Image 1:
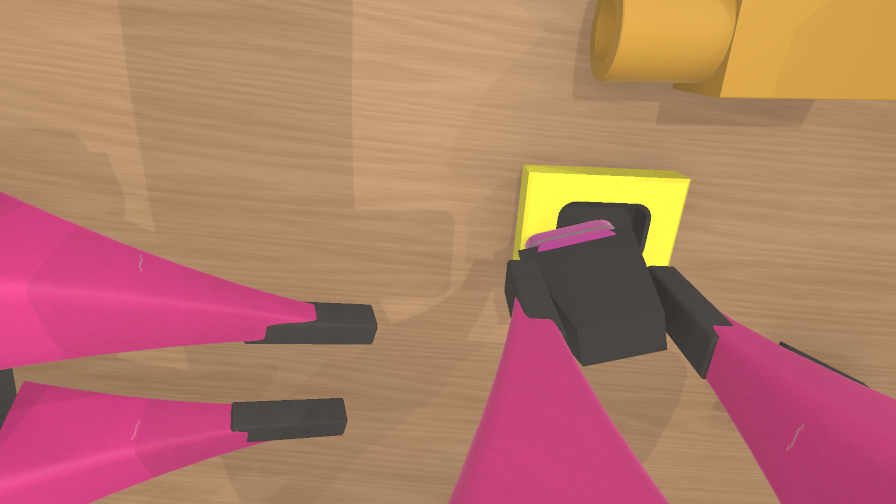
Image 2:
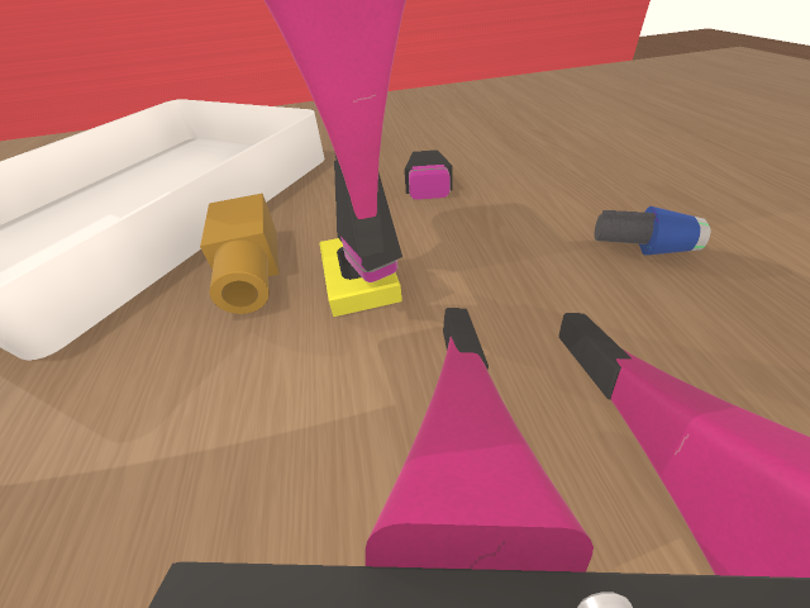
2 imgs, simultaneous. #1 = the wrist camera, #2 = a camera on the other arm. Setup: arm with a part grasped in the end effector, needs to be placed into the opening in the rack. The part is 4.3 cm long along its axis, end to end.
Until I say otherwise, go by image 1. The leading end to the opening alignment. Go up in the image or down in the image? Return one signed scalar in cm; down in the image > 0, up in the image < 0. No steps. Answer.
-0.4
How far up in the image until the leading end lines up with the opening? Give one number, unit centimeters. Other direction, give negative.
0.4
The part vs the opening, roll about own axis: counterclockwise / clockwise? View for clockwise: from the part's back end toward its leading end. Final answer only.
Counterclockwise
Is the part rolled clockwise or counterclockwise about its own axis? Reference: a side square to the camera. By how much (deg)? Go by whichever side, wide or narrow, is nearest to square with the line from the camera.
Clockwise, 19°
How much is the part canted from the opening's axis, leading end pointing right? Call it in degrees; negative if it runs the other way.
1
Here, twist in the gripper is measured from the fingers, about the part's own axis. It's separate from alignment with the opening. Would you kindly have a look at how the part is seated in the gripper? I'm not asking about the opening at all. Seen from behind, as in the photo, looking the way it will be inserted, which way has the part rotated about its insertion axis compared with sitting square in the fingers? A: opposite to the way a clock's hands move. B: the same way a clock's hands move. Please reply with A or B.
A
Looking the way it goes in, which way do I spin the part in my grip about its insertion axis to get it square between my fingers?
Clockwise
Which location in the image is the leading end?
x=569, y=251
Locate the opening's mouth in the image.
x=601, y=233
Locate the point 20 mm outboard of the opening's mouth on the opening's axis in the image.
x=627, y=262
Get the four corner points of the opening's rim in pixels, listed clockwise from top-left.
x=562, y=203, x=650, y=207, x=638, y=260, x=554, y=257
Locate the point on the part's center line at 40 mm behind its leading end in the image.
x=616, y=330
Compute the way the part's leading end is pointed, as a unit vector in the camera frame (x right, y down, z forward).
[0.00, -0.40, 0.92]
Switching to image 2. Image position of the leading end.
x=371, y=263
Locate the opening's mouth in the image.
x=358, y=259
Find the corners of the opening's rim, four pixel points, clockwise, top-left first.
x=337, y=248, x=371, y=241, x=381, y=272, x=344, y=279
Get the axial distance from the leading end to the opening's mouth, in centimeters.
0.3 cm
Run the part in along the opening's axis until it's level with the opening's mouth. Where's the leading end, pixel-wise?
x=372, y=269
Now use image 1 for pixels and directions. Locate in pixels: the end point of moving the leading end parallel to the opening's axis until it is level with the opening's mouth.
x=566, y=246
